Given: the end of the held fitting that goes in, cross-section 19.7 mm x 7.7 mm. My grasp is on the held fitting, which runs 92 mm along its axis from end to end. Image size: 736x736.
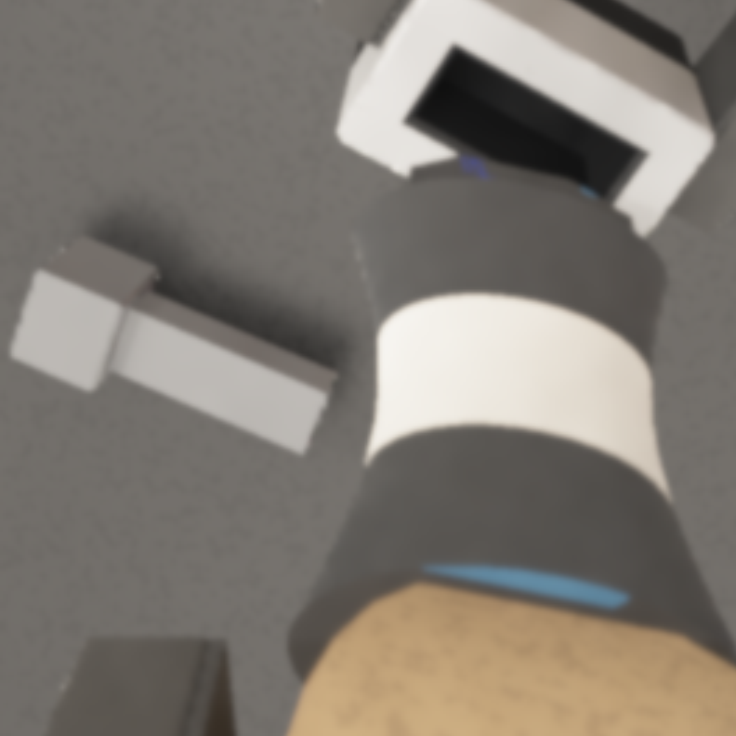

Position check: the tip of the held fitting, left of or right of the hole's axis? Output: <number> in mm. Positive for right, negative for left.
-2
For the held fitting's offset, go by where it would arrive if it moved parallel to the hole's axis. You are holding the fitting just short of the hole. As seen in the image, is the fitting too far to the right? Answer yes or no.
No
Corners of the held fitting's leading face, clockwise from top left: [459, 154], [569, 179], [557, 217], [448, 193]
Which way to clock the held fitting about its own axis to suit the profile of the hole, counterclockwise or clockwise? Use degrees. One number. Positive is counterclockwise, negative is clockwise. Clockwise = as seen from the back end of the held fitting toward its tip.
-17
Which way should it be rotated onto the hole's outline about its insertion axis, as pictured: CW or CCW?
CW
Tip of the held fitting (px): [508, 186]
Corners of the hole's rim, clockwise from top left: [456, 53], [639, 155], [593, 219], [412, 120]
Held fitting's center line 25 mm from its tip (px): [514, 347]
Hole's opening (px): [526, 138]
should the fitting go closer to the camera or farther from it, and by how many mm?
closer to the camera, 3 mm
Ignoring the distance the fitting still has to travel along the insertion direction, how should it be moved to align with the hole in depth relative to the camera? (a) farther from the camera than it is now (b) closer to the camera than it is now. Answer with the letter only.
b
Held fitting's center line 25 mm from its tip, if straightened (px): [511, 344]
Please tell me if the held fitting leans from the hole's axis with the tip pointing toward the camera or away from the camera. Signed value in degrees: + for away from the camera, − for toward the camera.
-1
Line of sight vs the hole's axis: 26°
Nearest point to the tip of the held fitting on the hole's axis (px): [526, 155]
